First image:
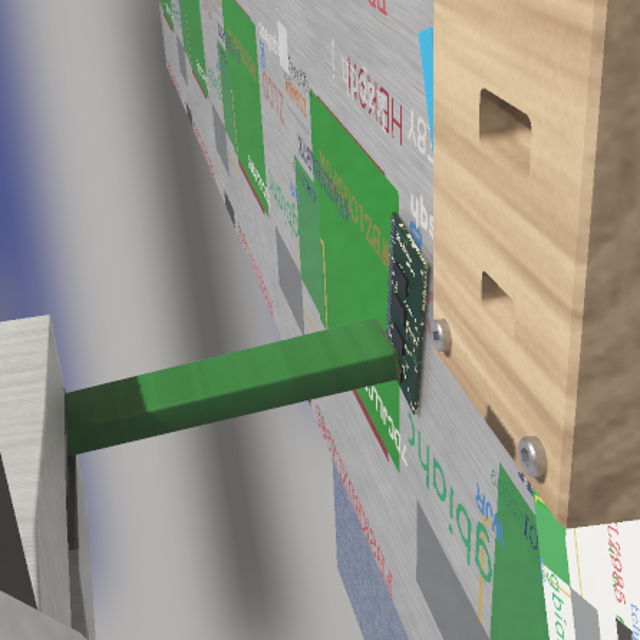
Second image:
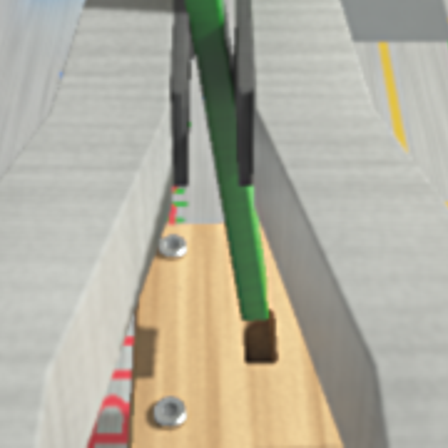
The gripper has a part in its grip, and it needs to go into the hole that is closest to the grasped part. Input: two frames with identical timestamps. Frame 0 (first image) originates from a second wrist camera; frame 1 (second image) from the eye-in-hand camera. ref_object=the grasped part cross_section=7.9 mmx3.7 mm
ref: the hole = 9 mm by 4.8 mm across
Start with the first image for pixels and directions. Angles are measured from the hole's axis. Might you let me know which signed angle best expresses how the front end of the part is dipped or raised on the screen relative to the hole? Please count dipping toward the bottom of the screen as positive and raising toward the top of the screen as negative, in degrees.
-5°
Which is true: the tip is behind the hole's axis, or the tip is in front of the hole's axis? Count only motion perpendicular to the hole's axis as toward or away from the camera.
in front
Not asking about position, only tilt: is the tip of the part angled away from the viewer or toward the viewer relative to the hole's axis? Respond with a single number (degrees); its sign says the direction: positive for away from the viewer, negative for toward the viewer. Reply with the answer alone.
-4
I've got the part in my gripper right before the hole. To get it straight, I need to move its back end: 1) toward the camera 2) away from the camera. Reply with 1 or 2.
1
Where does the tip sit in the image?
[389, 347]
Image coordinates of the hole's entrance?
[497, 304]
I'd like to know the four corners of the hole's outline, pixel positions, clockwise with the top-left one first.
[482, 268], [515, 303], [513, 342], [481, 305]
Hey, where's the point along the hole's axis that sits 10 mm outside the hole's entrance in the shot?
[406, 317]
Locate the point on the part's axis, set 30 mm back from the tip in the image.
[123, 410]
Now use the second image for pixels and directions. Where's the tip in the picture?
[254, 297]
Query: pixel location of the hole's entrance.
[259, 336]
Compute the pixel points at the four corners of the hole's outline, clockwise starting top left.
[241, 309], [274, 308], [279, 364], [244, 365]
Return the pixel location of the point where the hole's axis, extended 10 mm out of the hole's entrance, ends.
[260, 288]
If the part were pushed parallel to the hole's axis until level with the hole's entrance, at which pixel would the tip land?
[253, 361]
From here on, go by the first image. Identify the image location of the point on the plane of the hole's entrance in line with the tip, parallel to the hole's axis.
[511, 329]
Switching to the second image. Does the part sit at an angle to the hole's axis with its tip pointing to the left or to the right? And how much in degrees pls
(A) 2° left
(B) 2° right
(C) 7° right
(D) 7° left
C
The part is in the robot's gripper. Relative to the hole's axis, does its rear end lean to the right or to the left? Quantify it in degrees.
left, 7°
